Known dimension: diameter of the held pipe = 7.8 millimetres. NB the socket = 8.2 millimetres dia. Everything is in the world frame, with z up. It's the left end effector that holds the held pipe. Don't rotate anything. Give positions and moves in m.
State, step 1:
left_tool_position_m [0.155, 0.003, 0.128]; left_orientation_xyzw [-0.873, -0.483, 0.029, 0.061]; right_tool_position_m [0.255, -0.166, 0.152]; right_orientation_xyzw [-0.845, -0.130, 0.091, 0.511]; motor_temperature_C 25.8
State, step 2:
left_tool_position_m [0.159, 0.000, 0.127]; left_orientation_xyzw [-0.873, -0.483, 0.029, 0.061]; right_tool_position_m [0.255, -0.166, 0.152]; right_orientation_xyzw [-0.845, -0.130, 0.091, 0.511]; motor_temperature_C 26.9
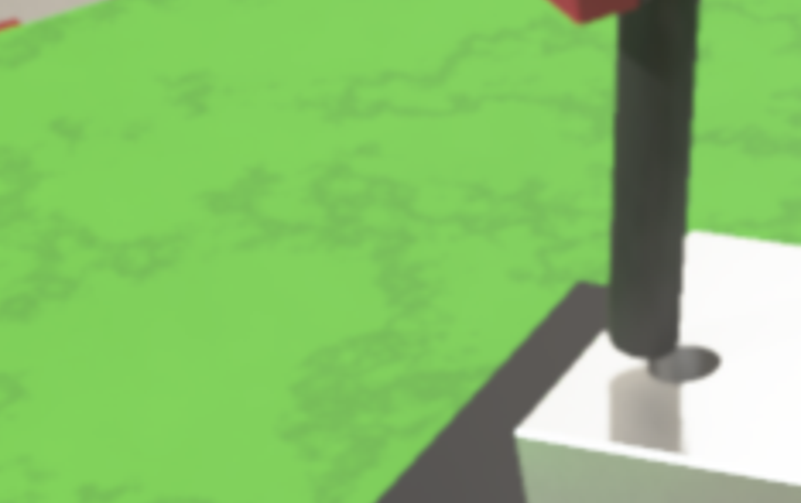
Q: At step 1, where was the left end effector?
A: [0.155, 0.003, 0.128]
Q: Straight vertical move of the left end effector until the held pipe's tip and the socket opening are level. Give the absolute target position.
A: [0.159, 0.000, 0.123]
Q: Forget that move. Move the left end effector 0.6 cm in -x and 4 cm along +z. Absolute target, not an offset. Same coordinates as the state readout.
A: [0.153, 0.000, 0.167]
